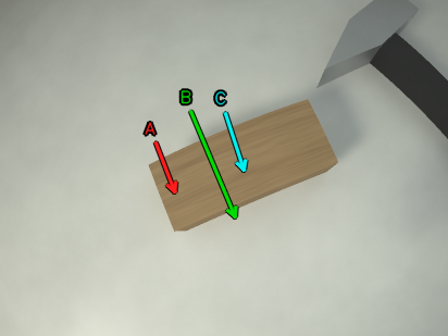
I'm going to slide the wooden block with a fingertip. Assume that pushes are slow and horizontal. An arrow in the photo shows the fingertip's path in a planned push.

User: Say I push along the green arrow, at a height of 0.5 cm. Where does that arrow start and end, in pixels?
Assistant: From (191, 111) to (235, 216)

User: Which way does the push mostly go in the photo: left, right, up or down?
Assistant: down

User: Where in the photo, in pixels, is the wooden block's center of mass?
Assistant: (243, 166)

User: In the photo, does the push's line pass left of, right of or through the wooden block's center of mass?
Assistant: Left of it

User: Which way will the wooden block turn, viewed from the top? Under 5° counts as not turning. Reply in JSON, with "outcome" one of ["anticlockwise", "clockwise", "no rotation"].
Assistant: {"outcome": "anticlockwise"}
